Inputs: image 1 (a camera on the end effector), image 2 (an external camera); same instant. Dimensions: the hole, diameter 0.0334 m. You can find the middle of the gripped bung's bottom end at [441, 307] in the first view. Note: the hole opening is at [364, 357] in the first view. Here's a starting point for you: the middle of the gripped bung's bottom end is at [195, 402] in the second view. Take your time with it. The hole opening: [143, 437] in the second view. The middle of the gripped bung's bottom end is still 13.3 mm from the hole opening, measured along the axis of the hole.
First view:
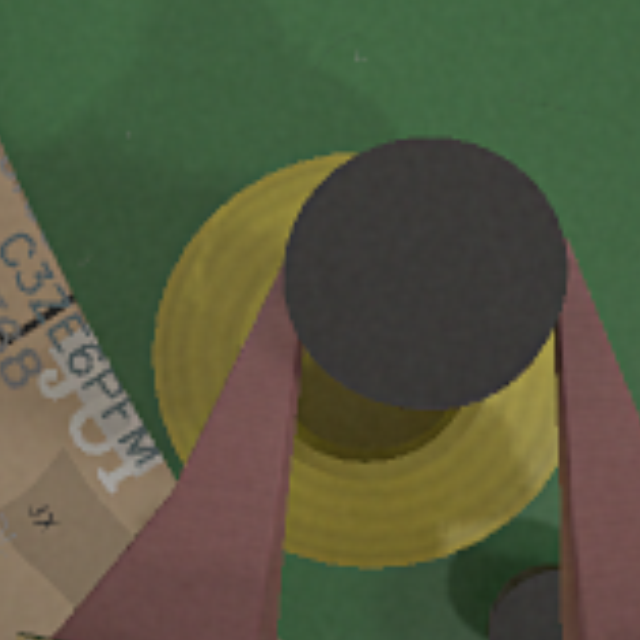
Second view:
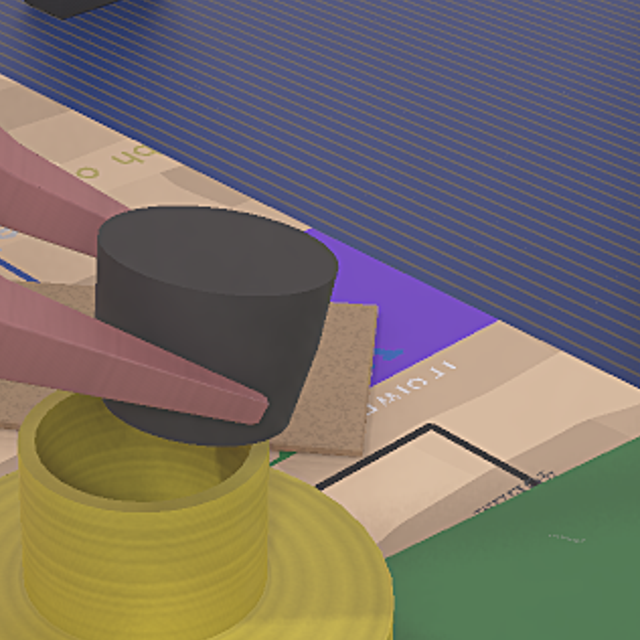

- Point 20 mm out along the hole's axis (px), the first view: [360, 356]
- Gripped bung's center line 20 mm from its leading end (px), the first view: [427, 276]
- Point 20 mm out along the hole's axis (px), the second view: [141, 325]
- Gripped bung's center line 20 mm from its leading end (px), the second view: [214, 276]
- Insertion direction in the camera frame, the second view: [0.02, 0.89, 0.45]
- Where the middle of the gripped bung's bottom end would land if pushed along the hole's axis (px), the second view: [195, 478]
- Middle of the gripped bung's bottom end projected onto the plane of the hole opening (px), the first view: [437, 312]
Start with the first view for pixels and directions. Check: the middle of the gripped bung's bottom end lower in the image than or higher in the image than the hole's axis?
Higher
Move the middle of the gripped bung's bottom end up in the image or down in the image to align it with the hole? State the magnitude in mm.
Down, 7.3 mm
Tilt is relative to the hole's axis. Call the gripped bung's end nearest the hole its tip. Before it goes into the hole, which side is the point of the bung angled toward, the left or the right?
It's angled toward the right.
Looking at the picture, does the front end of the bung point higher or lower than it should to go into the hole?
lower
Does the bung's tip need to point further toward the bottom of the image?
No
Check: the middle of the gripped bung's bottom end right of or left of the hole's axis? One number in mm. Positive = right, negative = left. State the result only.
11.1
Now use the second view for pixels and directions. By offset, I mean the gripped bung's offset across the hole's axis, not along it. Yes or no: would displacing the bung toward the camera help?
No
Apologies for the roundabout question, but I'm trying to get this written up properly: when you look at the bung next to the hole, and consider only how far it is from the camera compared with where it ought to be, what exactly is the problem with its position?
It's too close to the camera
